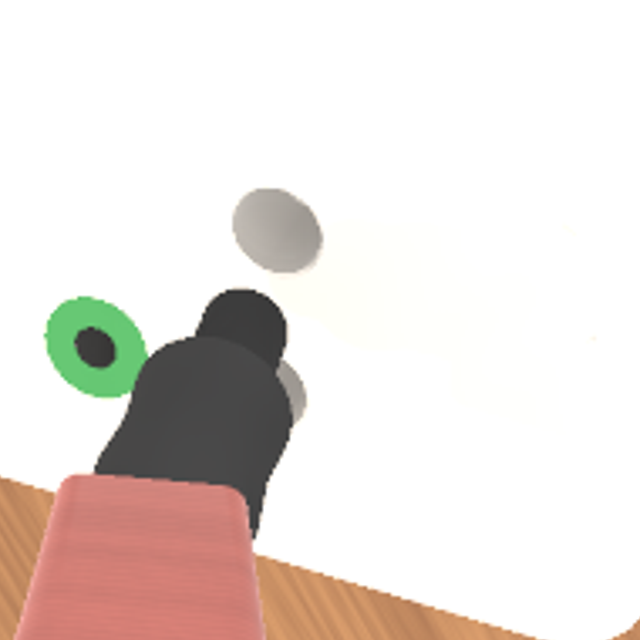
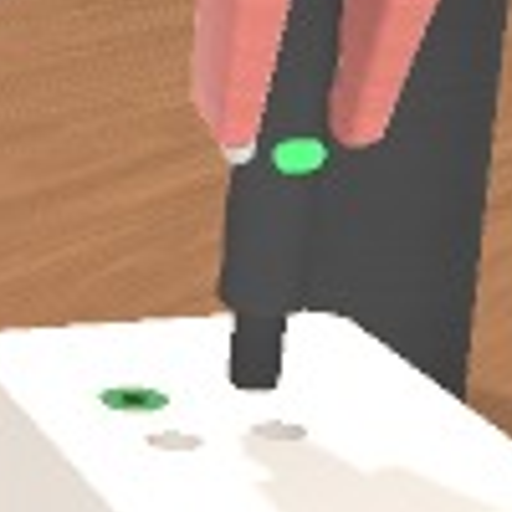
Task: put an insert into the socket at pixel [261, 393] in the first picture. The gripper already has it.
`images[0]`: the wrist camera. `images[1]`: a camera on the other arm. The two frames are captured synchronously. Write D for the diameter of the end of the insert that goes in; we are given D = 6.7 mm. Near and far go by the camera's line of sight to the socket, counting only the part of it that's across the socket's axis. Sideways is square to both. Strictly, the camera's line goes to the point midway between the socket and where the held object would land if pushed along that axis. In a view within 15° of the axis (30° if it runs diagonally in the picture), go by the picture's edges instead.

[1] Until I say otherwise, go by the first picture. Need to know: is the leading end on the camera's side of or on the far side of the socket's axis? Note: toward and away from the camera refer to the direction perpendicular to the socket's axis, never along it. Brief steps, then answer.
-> The first picture: leading end at [246, 325], socket at [261, 393]
The second picture: leading end at [253, 381], socket at [174, 439]
Let g be the gap along the axis, d the offset away from the first picture's camera, and s the offset to the right in the first picture
s ≈ -3.8 mm
In the first picture it looks -3.5 mm out along the axis: 0.58 g + 0.81 d + 0.01 s = -3.5
In the second picture it looks 7.9 mm out along the axis: 0.93 g + 0.01 d - 0.37 s = 7.9
Solving: g = 7.1 mm, d = -9.3 mm
Answer: camera's side
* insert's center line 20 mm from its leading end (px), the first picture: [185, 475]
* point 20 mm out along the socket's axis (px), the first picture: [175, 532]
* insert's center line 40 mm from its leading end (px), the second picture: [286, 79]
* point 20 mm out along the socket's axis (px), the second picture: [182, 288]
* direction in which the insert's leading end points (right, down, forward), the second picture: [-0.16, 0.86, 0.49]
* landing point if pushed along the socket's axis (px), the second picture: [249, 433]
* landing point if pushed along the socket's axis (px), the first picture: [275, 282]
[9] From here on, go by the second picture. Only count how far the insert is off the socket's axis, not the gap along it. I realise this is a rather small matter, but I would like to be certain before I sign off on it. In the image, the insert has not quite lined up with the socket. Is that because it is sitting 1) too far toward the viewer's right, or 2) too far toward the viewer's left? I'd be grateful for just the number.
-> 1
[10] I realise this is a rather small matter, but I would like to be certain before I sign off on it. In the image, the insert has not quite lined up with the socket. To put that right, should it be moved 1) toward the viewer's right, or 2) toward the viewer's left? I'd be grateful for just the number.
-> 2
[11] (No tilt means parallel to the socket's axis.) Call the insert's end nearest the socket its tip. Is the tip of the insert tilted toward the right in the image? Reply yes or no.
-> no
